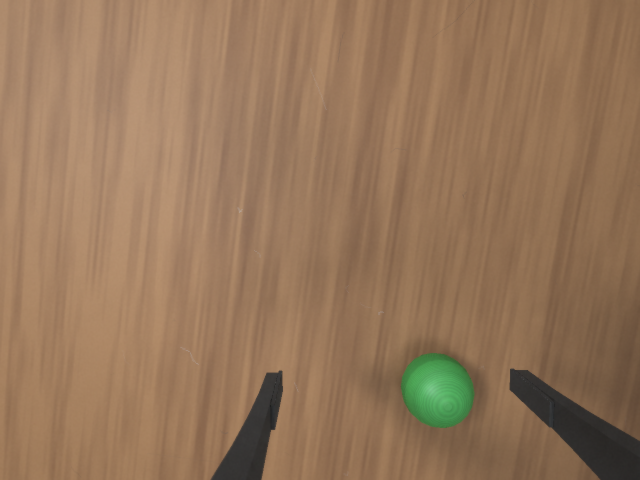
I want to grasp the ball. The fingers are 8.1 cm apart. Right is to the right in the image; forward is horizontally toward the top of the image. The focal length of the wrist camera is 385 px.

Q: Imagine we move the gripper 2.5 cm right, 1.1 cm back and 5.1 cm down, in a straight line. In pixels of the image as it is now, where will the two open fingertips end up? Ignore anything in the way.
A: [343, 356] and [508, 355]

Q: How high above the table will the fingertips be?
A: 1.1 cm

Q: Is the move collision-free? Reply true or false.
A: true

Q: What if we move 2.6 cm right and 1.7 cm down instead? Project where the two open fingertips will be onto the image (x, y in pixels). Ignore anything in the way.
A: [350, 361] and [552, 360]

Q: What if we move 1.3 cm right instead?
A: [319, 380] and [546, 378]
